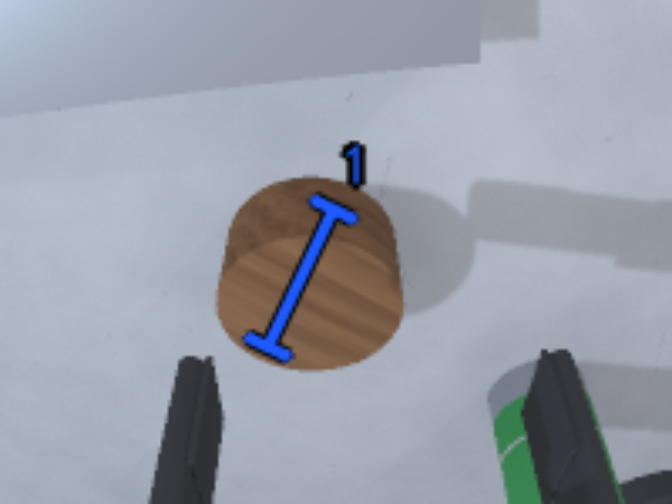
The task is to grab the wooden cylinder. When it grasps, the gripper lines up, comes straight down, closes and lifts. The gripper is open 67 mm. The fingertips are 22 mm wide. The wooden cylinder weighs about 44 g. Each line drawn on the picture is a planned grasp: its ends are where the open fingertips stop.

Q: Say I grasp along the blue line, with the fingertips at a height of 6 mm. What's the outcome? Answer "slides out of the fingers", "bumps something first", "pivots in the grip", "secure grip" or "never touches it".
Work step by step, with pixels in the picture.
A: Open fingertips: (267, 346) and (333, 209)
Way in: a finger hits the wooden cylinder at (298, 248).
Answer: bumps something first
